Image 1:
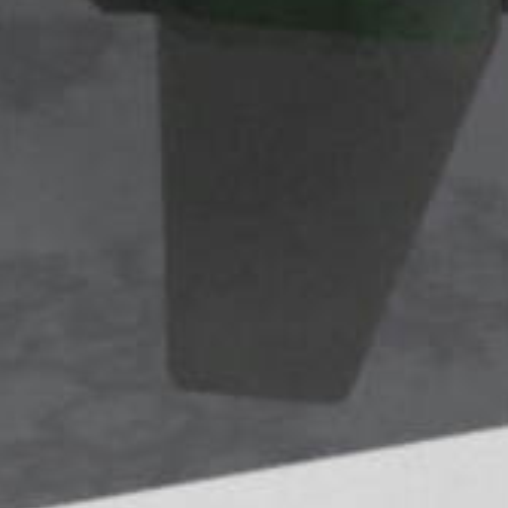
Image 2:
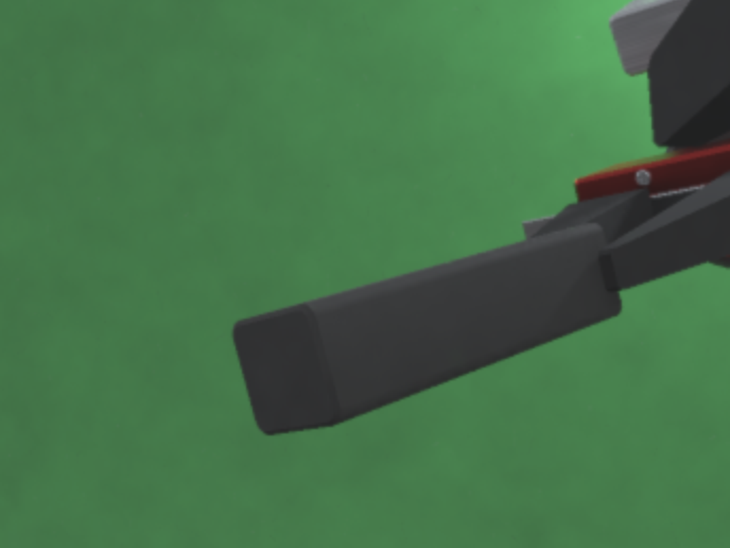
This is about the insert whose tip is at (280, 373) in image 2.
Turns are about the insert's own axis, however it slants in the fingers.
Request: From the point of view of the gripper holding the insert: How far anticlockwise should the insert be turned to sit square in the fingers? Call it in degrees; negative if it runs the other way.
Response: 3.9

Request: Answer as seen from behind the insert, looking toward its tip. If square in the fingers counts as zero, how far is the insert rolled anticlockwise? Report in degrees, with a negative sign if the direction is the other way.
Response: -3.9

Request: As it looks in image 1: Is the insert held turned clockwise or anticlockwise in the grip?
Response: Clockwise

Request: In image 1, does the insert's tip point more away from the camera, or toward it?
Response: Away
